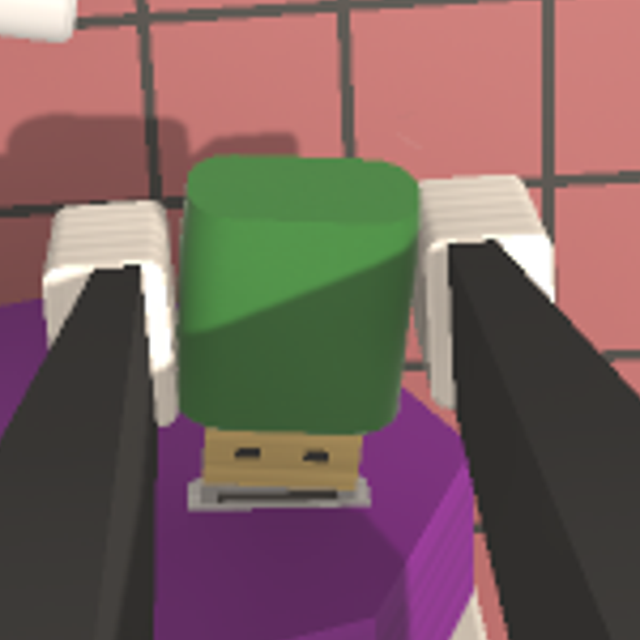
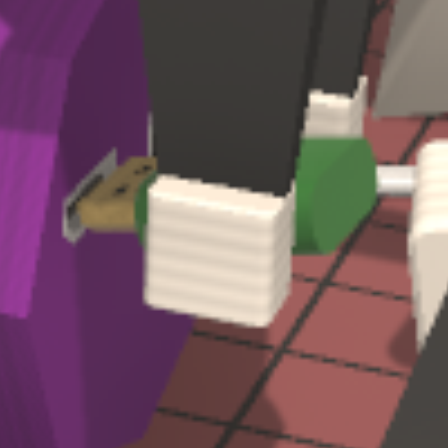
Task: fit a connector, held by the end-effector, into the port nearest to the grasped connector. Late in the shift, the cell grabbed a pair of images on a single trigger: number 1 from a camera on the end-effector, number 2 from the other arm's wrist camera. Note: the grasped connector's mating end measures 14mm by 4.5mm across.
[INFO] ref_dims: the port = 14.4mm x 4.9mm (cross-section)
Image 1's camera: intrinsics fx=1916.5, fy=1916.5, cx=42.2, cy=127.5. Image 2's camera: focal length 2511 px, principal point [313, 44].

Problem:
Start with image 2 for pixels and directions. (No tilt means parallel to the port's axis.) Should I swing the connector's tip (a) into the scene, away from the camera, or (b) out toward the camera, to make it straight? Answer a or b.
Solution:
b
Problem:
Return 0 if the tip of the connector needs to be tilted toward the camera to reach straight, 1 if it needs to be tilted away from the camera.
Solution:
0
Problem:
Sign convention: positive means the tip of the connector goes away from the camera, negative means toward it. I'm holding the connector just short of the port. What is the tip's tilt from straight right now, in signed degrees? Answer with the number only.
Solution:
12
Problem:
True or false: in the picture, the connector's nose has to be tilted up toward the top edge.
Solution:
True
